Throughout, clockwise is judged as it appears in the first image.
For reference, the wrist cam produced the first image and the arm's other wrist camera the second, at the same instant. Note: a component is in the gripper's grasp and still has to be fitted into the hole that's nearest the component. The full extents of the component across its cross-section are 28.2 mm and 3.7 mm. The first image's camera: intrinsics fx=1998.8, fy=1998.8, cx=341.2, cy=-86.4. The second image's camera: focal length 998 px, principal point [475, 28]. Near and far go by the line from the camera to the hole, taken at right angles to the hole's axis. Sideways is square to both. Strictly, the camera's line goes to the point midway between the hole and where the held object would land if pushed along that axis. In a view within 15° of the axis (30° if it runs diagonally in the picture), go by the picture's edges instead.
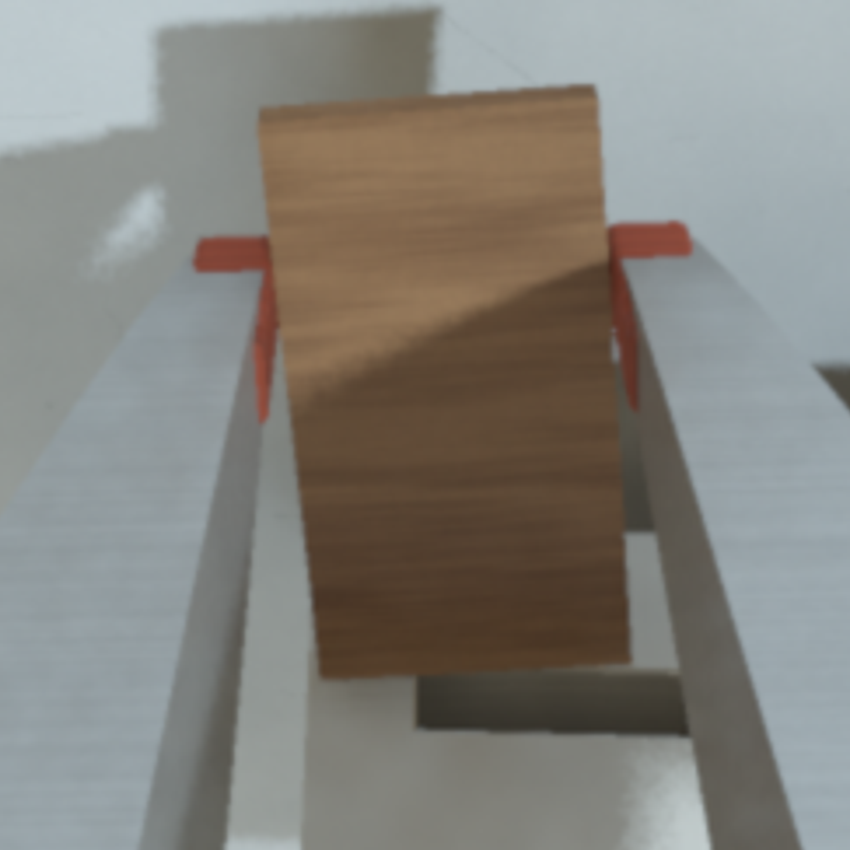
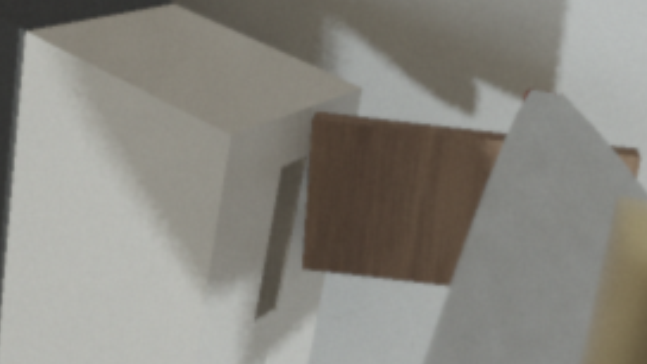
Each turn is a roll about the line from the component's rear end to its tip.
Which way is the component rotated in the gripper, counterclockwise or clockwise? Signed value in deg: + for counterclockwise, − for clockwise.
-0.4
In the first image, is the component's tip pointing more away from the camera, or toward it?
Away
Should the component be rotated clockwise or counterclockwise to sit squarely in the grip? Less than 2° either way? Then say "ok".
ok
